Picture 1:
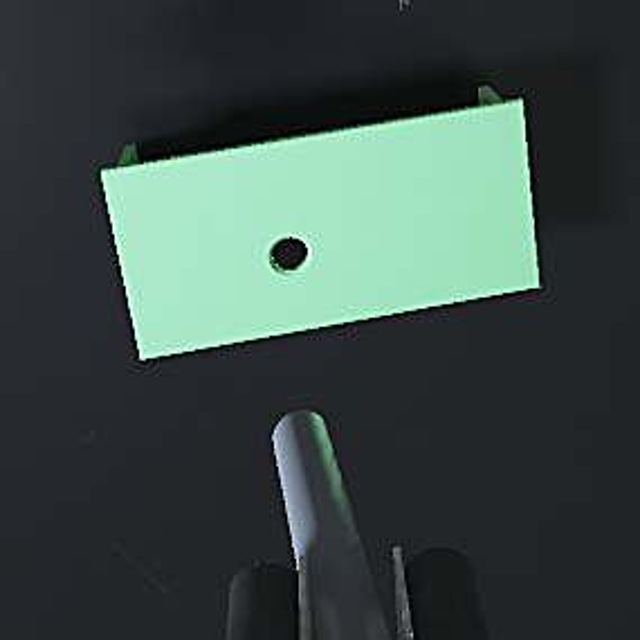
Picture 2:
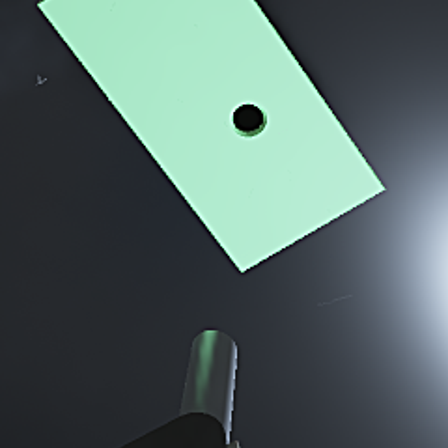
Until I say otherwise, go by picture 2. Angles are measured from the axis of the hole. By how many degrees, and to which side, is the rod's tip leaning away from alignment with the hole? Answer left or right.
6 degrees, right
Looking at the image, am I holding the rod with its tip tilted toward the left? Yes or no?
No
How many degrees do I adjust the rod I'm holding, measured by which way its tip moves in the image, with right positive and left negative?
-6°
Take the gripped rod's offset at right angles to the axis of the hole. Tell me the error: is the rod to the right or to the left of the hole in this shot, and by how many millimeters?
To the left, 12.2 millimeters
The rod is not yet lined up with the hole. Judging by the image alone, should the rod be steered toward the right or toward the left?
Toward the right
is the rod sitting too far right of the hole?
no
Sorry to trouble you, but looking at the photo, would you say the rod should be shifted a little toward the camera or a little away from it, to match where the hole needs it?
toward
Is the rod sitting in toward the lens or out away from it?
out
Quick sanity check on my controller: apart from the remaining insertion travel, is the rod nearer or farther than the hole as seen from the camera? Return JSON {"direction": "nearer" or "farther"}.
{"direction": "farther"}
